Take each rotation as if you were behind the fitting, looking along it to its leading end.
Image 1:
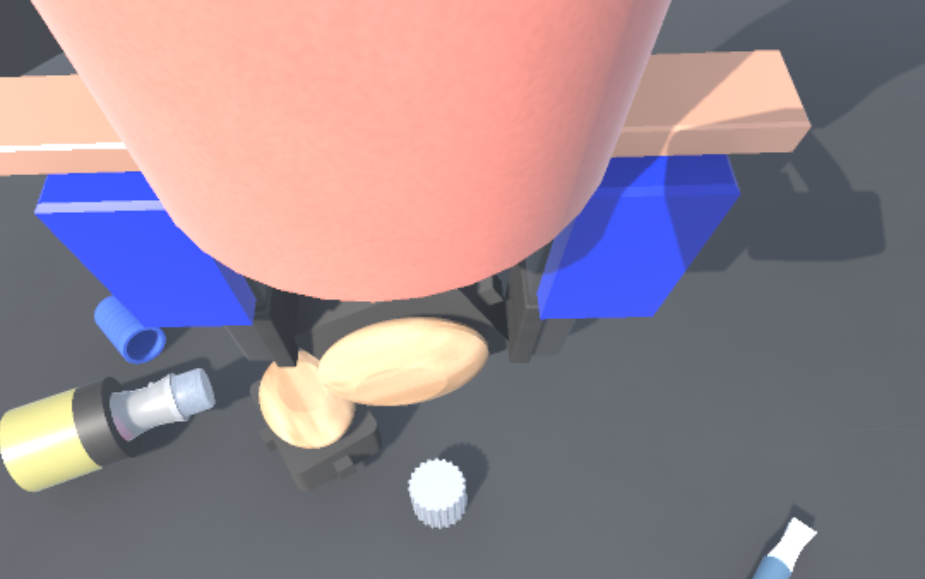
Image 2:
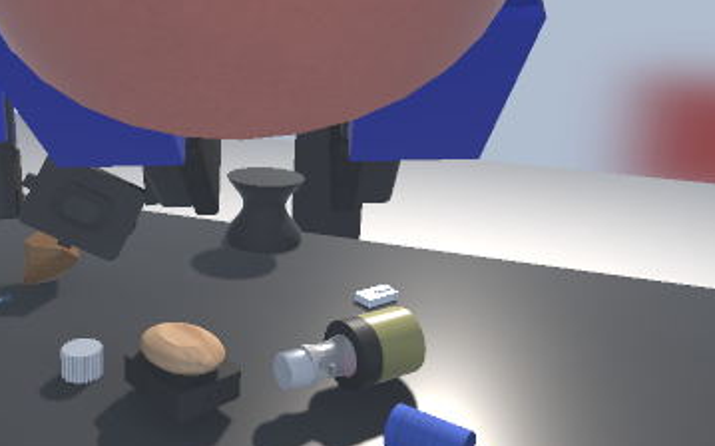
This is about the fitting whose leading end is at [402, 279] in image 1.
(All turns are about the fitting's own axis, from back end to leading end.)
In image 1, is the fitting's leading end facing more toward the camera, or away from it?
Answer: Away

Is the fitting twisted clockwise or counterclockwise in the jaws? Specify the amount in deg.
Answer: Counterclockwise, 30.9°

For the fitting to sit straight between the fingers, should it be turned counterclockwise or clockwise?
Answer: Clockwise
